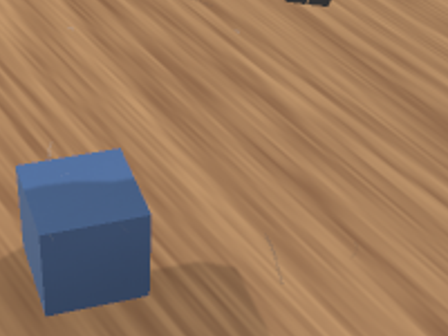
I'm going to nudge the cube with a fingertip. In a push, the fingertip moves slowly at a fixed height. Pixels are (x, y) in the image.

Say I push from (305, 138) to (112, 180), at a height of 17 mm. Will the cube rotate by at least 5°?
Yes.
